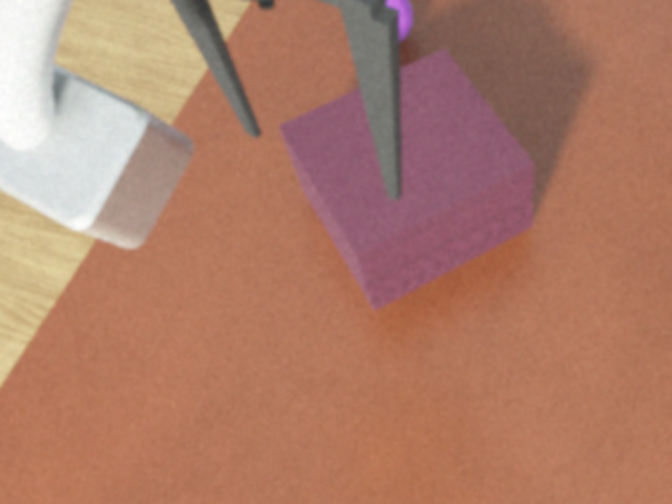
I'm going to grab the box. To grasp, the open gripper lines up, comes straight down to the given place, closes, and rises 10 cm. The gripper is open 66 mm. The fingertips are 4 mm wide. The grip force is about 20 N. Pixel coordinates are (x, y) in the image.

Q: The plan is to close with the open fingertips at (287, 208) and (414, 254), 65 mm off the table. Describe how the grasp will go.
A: The fingers miss it, and close on air.
